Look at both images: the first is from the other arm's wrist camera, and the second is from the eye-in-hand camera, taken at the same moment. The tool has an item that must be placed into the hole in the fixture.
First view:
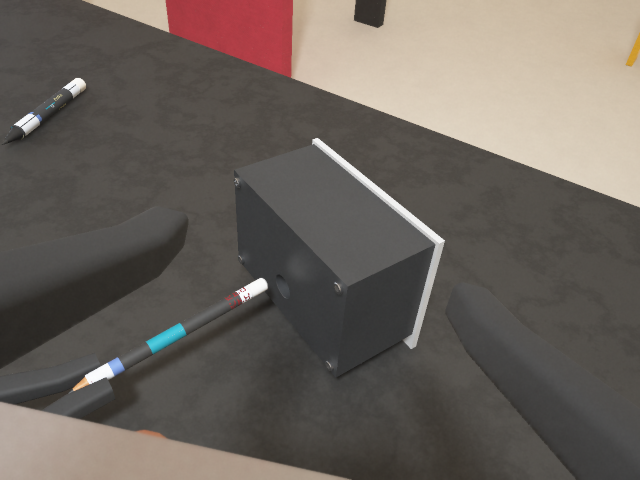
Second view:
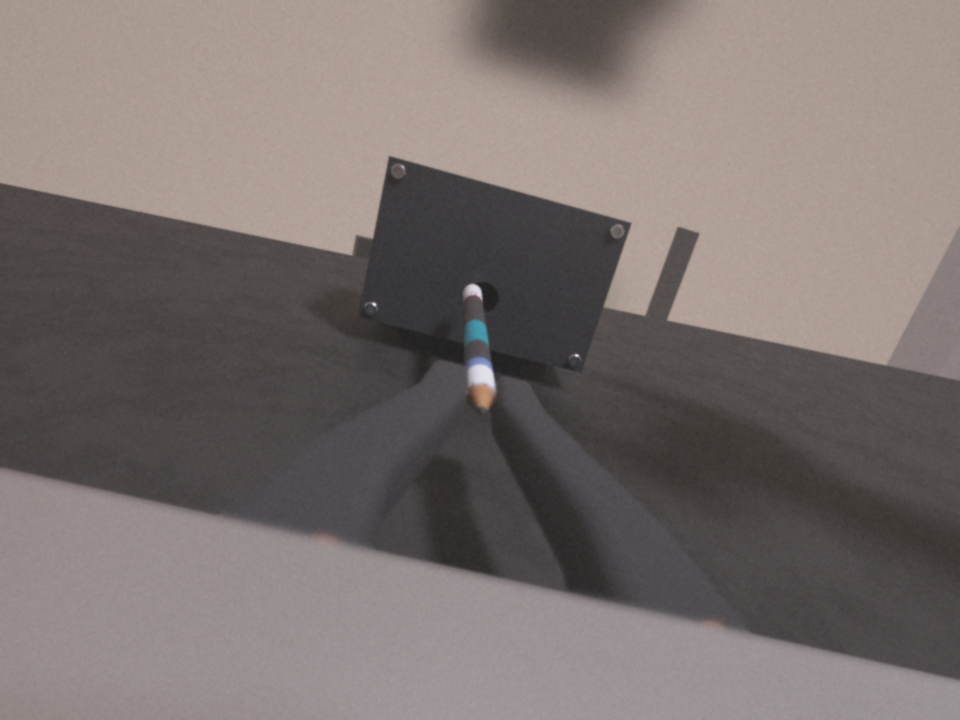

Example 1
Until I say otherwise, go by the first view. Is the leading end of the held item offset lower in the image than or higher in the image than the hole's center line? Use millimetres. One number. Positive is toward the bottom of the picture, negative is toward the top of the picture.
-6.1
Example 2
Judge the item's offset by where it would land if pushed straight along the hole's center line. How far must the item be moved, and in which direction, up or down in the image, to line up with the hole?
6.1 mm down
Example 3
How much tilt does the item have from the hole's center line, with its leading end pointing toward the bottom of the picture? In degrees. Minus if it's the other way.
-5
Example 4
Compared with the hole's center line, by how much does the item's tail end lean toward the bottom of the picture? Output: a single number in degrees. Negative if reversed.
5
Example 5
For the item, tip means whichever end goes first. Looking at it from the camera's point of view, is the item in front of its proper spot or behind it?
behind
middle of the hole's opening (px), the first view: [282, 286]
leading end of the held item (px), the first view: [265, 283]
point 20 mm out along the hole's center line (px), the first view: [253, 299]
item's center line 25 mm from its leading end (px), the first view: [228, 303]
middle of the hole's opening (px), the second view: [482, 298]
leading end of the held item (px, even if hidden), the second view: [472, 292]
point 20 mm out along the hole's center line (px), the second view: [482, 306]
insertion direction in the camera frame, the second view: [0.01, -0.30, 0.95]
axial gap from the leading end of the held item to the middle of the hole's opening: 8.7 mm
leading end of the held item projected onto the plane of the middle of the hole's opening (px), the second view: [472, 289]
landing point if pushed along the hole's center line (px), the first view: [277, 277]
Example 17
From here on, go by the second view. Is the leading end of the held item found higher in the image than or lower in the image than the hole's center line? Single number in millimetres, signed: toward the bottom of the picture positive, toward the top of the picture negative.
-4.2
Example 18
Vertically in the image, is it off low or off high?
High
